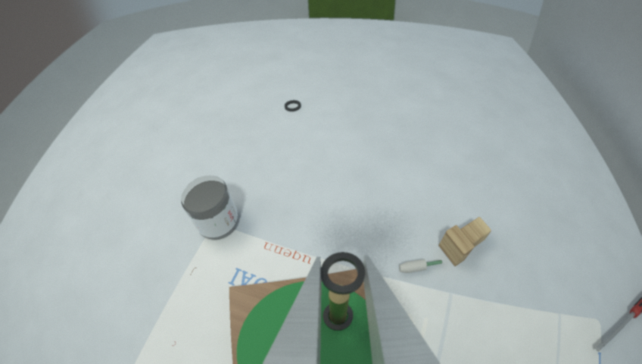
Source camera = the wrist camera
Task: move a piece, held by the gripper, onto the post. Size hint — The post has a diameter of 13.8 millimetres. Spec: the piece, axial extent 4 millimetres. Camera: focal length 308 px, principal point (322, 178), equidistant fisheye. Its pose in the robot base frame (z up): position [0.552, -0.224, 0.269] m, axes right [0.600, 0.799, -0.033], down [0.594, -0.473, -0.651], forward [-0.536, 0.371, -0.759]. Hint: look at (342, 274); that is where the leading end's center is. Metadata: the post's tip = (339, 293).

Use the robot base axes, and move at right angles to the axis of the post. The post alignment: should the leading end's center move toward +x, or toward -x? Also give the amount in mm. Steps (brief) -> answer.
Move to the right ≈ -1.5 mm, along [0.66, 0.75, 0.00]
Move away from the viewer ≈ -0.1 mm, along [-0.75, 0.66, 0.00]
x: -1.5 × 0.66 + -0.1 × -0.75 = -0.9 mm
Answer: -x, 0.9 mm
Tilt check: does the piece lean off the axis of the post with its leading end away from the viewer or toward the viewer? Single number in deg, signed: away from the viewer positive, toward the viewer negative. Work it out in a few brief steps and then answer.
Leading end at (342, 274)
10 mm back along its center line: (343, 267)
If it were straight, that would be at (343, 267)
The difference has a component of 0.1 px away from the viewer
At about 1.67 px/mm, that's 0.1 / 1.67 = 0.1 mm
Its rear end leans asin(0.1 / 10) = 1° that way, so its leading end points toward the viewer
Answer: -1
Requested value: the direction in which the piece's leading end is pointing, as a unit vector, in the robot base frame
[0.01, 0.00, -1.00]
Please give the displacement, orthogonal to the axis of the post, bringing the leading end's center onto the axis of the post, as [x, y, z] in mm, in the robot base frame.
[-0.9, -1.1, 0.0]
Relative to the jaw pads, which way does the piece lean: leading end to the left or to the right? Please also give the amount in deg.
Can't tell exactly from this view: probably between 20° left and 14° right. A closer look or another angle would help.
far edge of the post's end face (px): (339, 284)
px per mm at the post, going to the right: 1.5
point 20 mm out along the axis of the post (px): (339, 283)
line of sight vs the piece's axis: 23°
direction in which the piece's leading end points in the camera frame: [0.04, 0.65, 0.76]
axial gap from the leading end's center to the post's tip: 34.3 mm
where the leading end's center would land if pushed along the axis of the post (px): (341, 294)
